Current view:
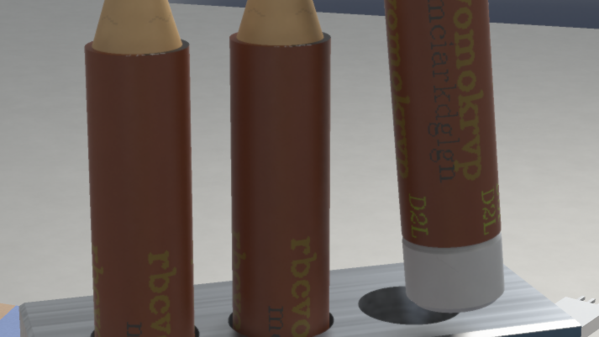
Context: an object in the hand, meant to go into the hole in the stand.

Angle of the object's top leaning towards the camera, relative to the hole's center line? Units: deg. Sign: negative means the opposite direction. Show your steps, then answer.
If it were straight, the object would be seen about 69° from end-on
It's seen about 68° from end-on
Its top leans 69 - 68 = 1° closer to the camera, so its bottom points farther from the camera
Answer: 1
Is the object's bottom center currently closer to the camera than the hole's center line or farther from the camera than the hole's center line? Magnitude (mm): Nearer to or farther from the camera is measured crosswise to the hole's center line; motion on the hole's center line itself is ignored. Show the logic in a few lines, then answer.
Bottom at (455, 296), hole at (409, 304)
Gap along the axis ≈ 4.6 mm
Pushed straight in, it lands at (454, 324)
Its miss has a component of 18.3 px closer to the camera
Scale that way ≈ 2.49 px/mm
Offset = 18.3 / 2.49 = 7.3 mm
Answer: Closer, 7.3 mm
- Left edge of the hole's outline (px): (358, 302)
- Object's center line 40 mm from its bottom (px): (438, 33)
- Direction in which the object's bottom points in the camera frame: [0.09, 0.97, 0.23]
